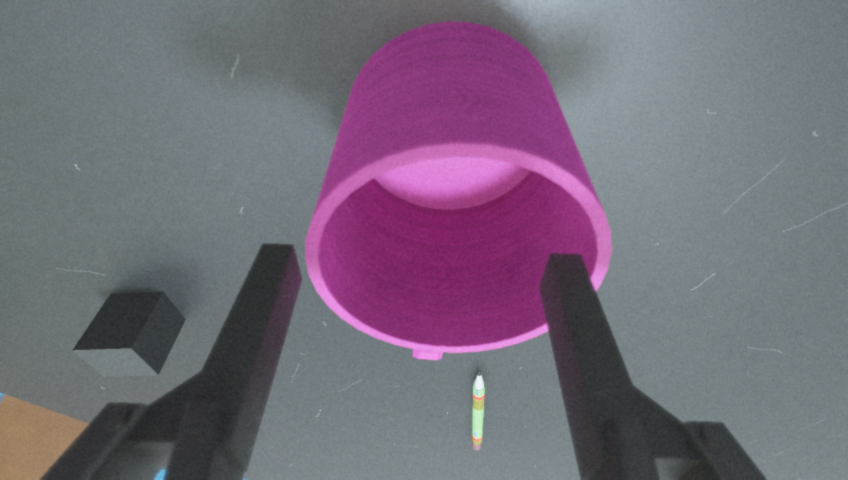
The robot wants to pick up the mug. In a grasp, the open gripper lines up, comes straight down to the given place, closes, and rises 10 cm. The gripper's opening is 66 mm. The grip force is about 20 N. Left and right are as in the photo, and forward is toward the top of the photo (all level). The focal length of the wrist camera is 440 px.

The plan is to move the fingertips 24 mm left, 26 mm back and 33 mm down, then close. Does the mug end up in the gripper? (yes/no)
yes
